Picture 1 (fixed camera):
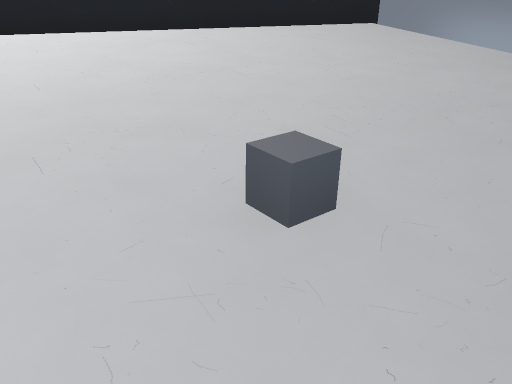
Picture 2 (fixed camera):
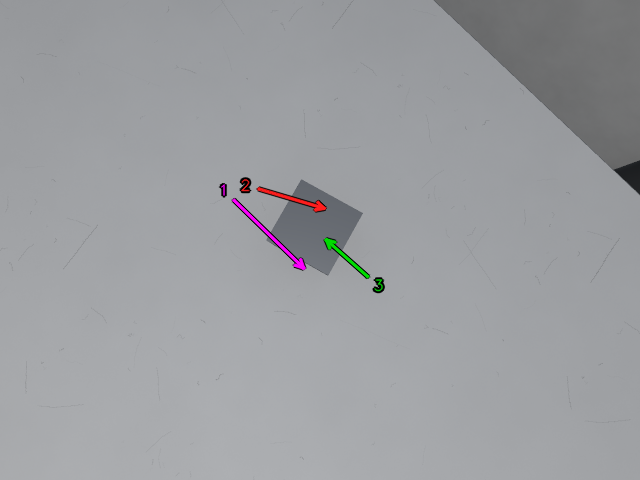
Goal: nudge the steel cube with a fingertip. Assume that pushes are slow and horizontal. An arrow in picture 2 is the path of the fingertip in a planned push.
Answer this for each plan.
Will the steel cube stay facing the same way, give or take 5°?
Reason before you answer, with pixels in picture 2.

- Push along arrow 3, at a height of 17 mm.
Center of mass: [315, 231]
Path: [367, 276] to [326, 239]
The line of the push goes through the center of mass.
That leaves almost no lever to turn it.
Answer: Yes.
